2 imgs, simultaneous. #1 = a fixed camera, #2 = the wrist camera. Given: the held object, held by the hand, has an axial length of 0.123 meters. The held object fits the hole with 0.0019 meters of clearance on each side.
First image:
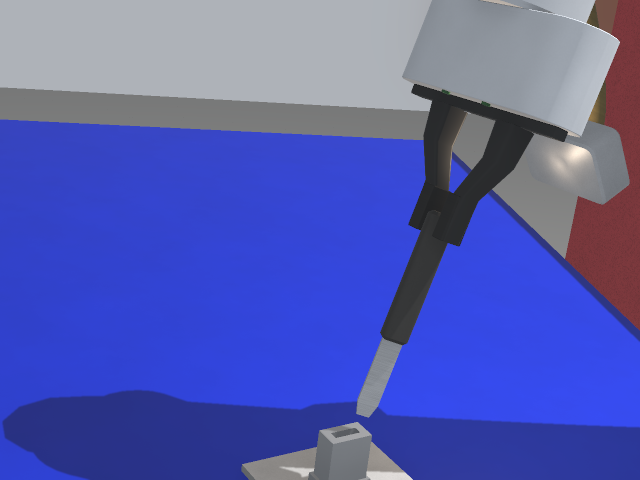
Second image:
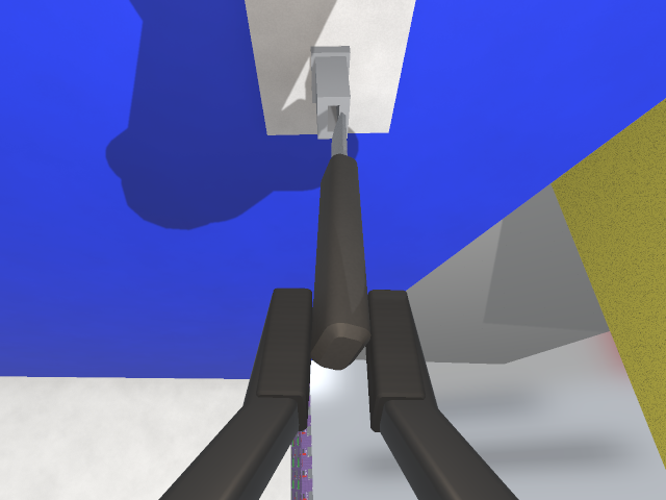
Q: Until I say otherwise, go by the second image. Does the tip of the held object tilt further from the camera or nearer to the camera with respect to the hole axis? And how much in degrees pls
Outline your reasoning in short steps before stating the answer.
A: If it were straight, the held object would be seen about 43° from end-on
It's seen about 23° from end-on
Its rear end leans 43 - 23 = 20° nearer to the camera, so its tip points further from the camera
Answer: 20° further
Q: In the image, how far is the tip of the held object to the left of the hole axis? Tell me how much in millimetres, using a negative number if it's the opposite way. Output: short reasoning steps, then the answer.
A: Tip at (338, 120), hole at (333, 119)
Gap along the axis ≈ 10.3 mm
Pushed straight in, it lands at (337, 104)
Its miss has a component of 5.2 px to the right
Scale that way ≈ 2.1 px/mm
Offset = 5.2 / 2.1 = 2.5 mm
Answer: -2.5
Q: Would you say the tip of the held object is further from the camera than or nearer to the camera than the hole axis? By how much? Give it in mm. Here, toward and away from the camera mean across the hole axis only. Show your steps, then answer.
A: The second image: tip at (338, 120), hole at (333, 119)
The first image: tip at (362, 415), hole at (345, 432)
Let g be the gap along the axis, d the offset away from the second image's camera, and s the offset to the right in the second image
s ≈ 2.5 mm
In the second image it looks 0.7 mm out along the axis: 0.68 g + 0.73 d - 0.01 s = 0.7
In the first image it looks 10.9 mm out along the axis: 0.86 g - 0.34 d - 0.38 s = 10.9
Solving: g = 10.4 mm, d = -8.7 mm
Answer: 8.7 mm nearer
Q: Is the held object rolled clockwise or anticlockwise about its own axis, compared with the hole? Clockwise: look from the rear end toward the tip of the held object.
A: clockwise
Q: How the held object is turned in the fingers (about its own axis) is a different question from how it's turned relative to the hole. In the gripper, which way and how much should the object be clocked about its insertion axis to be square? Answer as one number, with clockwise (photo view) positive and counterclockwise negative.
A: -20°
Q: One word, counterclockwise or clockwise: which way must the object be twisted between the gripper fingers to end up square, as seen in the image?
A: counterclockwise
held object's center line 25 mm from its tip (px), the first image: (378, 375)
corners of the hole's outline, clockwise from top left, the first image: (330, 433), (355, 427), (360, 432), (335, 437)
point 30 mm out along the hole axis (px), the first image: (351, 386)
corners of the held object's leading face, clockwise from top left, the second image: (341, 111), (342, 112), (336, 128), (334, 127)
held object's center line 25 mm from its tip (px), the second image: (338, 145)
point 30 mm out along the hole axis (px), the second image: (336, 167)
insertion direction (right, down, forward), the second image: [-0.06, -0.88, 0.47]
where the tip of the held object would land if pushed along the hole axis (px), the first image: (360, 431)
